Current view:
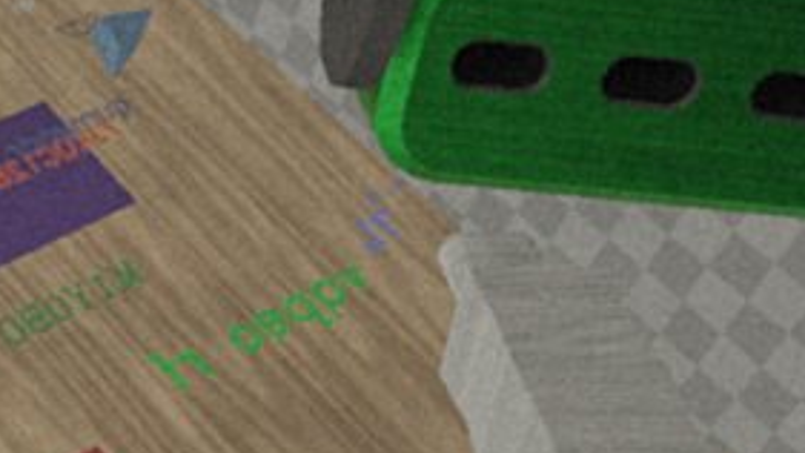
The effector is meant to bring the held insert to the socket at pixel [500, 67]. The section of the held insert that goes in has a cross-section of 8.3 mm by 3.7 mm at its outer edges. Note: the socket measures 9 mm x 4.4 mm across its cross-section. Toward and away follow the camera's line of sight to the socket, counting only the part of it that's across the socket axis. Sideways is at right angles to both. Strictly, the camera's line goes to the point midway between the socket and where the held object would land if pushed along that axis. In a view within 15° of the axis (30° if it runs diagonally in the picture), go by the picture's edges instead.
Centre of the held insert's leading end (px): (486, 249)
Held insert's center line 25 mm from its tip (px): (571, 421)
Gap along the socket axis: 27 mm
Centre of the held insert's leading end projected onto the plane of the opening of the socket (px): (418, 114)
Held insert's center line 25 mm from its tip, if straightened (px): (569, 416)
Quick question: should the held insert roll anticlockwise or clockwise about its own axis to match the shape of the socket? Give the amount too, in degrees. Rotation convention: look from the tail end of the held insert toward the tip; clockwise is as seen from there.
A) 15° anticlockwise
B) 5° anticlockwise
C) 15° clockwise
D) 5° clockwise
D
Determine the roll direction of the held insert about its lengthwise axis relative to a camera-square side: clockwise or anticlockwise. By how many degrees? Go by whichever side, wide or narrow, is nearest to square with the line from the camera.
Clockwise, 34°
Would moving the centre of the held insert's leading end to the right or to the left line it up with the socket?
Right
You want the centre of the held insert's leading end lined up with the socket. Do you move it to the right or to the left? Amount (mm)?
Right, 9 mm
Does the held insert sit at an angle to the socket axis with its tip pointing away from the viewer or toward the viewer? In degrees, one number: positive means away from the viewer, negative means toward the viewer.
-1
